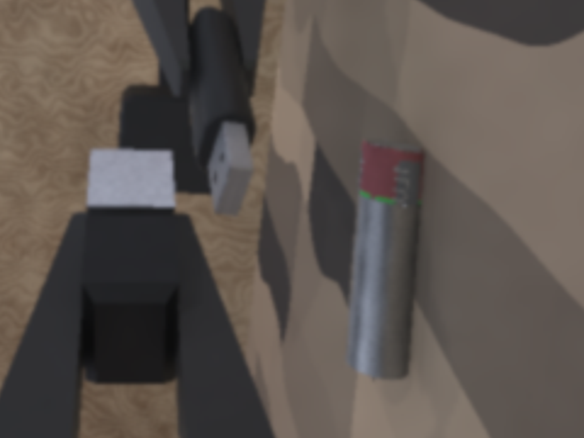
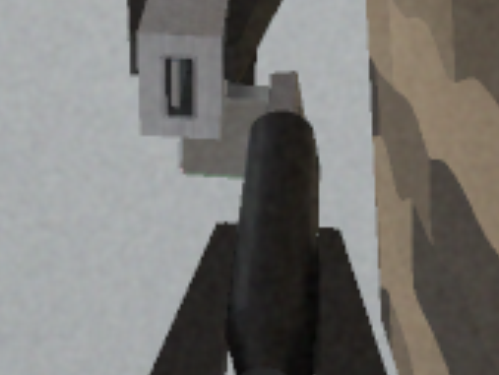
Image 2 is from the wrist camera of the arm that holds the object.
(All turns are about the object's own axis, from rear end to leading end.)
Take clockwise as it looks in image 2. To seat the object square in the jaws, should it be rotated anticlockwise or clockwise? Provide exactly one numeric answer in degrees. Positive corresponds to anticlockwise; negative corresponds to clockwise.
-10.8
